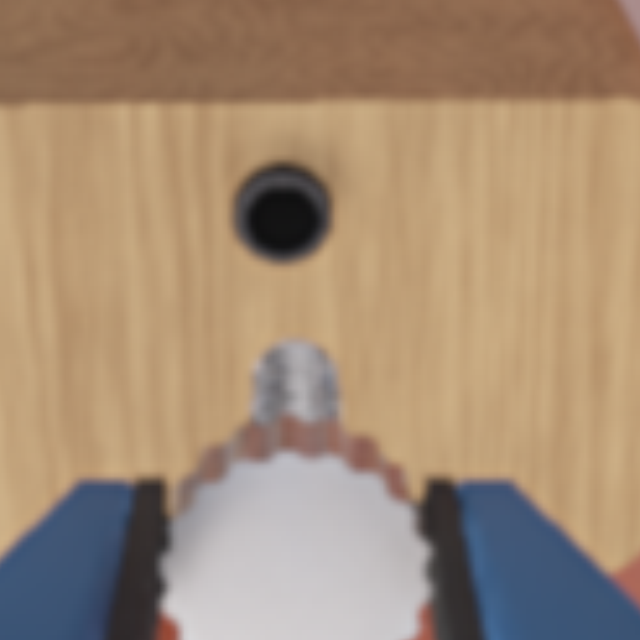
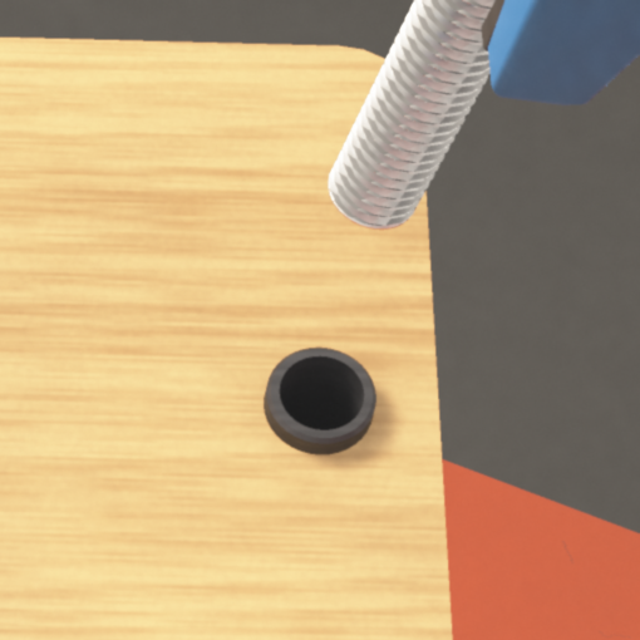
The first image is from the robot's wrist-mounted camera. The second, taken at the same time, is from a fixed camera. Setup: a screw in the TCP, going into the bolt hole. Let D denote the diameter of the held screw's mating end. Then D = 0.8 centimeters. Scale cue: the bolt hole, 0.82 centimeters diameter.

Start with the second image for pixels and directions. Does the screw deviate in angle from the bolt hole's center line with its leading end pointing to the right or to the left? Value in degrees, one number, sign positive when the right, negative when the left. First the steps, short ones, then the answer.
Leading end at [371, 193]
20 mm back along its center line: [448, 44]
If it were straight, that would be at [407, 49]
The difference has a component of 39.1 px to the right
At about 13.09 px/mm, that's 39.1 / 13.09 = 3.0 mm
Its tail end leans asin(3.0 / 20) = 9° that way, so its leading end points to the left
=> -9

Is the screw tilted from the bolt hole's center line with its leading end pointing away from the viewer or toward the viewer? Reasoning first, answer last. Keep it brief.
Leading end at [371, 193]
20 mm back along its center line: [448, 44]
If it were straight, that would be at [407, 49]
The difference has a component of 15.8 px away from the viewer
At about 10.46 px/mm, that's 15.8 / 10.46 = 1.5 mm
Its tail end leans asin(1.5 / 20) = 4° that way, so its leading end points toward the viewer
=> Toward
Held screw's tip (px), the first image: [295, 378]
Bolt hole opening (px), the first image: [283, 220]
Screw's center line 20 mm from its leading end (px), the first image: [295, 459]
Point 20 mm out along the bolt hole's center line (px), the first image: [289, 305]
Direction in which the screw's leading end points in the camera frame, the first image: [0.00, -0.41, 0.91]
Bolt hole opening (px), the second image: [321, 392]
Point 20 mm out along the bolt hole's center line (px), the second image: [348, 285]
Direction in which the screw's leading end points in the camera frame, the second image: [-0.17, 0.47, 0.87]
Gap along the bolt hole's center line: 34.8 mm
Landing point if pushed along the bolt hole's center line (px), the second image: [321, 392]
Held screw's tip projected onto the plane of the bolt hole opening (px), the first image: [283, 220]
